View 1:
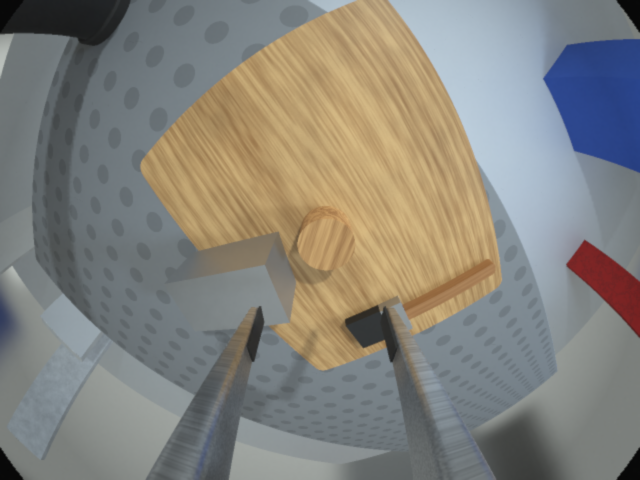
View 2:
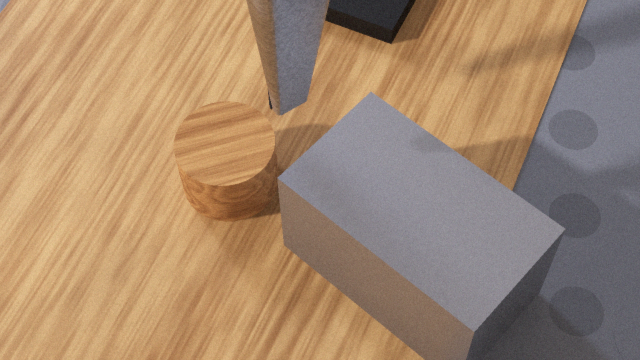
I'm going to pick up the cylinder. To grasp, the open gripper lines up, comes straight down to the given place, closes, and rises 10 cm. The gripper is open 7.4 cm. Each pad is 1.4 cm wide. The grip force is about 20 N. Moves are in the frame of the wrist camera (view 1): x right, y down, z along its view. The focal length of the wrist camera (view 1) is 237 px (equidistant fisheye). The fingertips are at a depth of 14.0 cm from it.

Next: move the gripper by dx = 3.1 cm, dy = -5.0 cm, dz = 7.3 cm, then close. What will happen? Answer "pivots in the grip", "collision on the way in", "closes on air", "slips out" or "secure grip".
collision on the way in

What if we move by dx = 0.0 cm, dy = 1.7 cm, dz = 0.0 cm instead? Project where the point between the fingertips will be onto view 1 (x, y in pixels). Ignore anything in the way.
[322, 340]

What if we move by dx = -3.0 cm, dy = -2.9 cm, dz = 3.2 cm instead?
[281, 264]

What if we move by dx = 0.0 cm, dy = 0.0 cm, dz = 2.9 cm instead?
[322, 303]

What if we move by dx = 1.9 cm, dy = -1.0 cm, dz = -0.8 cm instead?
[354, 302]

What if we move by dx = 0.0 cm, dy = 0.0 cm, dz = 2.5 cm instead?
[322, 304]

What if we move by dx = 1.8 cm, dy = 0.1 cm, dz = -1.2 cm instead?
[354, 322]

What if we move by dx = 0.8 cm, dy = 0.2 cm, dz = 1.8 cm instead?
[333, 310]

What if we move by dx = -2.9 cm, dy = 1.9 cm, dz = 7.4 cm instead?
[290, 309]
